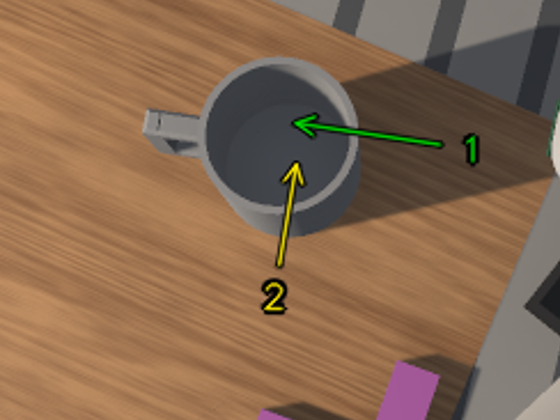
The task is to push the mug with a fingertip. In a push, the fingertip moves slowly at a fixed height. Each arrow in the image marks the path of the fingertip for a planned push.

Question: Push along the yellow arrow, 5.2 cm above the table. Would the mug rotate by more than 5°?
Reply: Yes.
